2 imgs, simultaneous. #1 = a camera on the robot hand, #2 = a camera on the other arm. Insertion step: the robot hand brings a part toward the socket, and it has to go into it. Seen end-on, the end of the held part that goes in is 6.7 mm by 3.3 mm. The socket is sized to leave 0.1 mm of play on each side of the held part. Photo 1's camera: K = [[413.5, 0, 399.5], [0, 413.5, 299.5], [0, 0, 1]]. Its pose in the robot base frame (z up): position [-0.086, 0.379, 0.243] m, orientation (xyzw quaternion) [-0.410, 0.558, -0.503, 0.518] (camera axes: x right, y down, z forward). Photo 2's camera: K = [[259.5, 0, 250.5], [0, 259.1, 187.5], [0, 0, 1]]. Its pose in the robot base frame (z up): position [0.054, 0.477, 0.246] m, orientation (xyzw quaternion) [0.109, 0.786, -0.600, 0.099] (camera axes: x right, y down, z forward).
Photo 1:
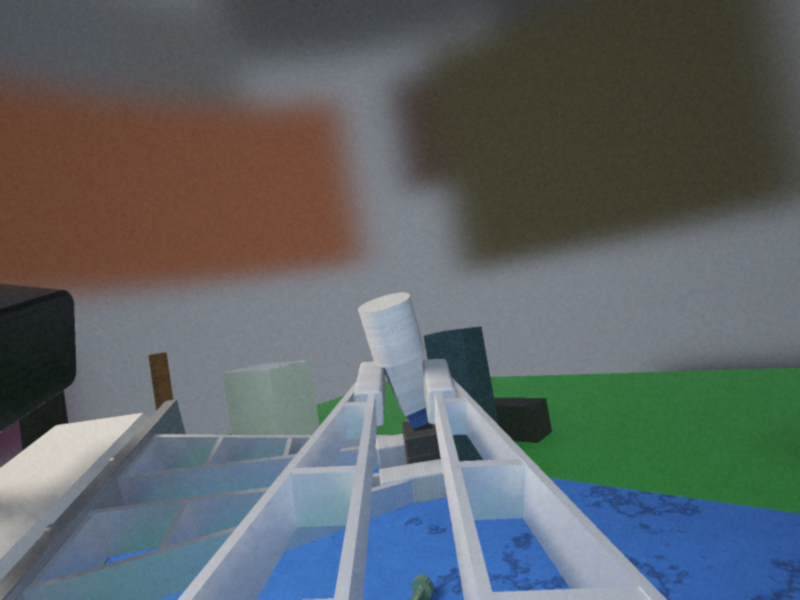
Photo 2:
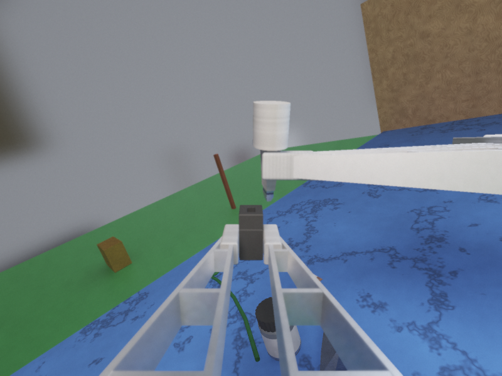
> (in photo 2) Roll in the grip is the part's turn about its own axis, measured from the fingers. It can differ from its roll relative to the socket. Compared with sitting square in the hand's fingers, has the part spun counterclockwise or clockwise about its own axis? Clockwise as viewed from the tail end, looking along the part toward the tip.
Counterclockwise
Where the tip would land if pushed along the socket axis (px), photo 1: (421, 439)
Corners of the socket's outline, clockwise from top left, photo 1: (413, 425), (432, 422), (434, 427), (414, 430)
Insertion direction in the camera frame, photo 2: [0.00, 0.97, 0.26]
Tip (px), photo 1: (419, 424)
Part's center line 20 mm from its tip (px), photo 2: (269, 159)
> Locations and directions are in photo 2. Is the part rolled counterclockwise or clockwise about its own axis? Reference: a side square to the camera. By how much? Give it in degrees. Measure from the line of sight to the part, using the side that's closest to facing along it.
Hard to tell from this view: somewhere between 1° counterclockwise and 34° counterclockwise. A closer look or another angle would help.
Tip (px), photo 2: (267, 199)
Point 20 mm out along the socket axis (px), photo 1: (417, 374)
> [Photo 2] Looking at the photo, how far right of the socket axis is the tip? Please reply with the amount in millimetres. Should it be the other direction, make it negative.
8
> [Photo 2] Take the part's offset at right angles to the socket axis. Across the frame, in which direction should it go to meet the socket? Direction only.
left
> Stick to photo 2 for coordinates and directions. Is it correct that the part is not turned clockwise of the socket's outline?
Yes
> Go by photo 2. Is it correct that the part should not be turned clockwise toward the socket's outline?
No
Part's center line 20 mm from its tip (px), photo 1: (404, 371)
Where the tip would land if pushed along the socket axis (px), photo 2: (267, 210)
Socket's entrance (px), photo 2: (250, 209)
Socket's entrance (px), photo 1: (423, 426)
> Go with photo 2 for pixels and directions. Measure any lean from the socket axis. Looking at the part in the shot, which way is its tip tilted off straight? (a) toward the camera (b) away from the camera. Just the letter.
b
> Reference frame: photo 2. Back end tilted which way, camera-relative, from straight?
Toward the camera.
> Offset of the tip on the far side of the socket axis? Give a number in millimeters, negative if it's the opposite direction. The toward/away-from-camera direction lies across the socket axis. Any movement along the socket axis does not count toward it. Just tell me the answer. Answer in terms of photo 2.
-2
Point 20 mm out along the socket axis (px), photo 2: (250, 169)
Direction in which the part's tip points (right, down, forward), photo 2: [-0.01, 0.92, 0.39]
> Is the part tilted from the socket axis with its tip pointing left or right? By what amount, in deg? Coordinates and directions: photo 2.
1° left
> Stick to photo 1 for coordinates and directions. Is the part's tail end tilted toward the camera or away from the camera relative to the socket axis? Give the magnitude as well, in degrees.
1° toward
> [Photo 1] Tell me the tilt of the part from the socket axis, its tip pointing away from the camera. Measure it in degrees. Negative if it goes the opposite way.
1
